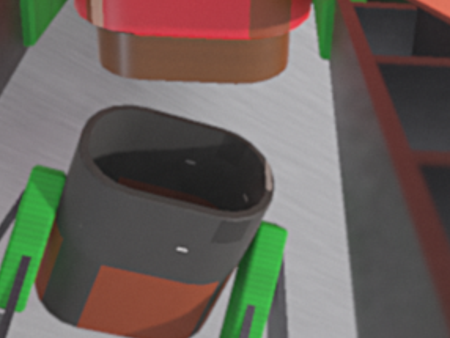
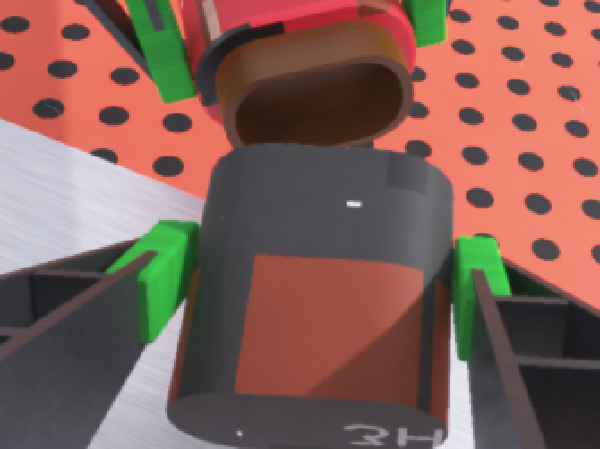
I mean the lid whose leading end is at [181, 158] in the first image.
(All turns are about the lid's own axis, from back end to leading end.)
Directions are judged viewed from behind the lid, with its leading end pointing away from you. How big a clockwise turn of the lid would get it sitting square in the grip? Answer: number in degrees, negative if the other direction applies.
0
